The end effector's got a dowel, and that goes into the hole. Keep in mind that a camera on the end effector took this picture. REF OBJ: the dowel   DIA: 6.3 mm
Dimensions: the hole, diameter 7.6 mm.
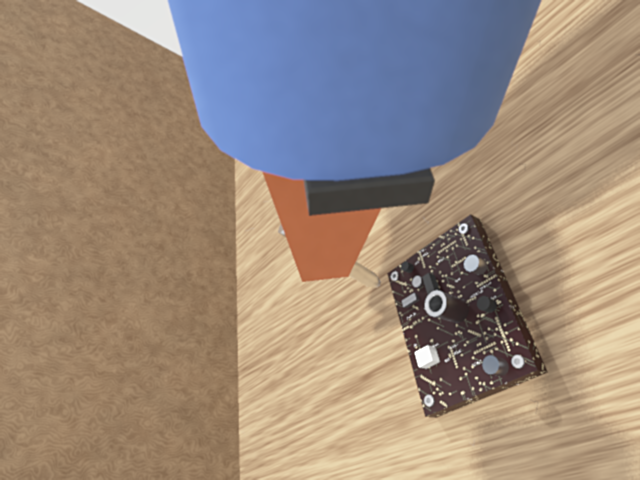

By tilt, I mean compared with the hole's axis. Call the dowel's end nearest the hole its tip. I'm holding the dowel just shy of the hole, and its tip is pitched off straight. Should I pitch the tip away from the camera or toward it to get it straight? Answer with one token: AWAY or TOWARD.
AWAY

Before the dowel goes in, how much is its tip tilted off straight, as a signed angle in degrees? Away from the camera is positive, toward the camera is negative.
-10.9°

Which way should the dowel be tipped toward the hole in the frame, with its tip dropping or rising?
rising

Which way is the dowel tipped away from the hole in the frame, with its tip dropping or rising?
dropping

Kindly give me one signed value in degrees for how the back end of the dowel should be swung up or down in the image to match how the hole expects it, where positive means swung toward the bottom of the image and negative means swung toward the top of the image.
+12.2°
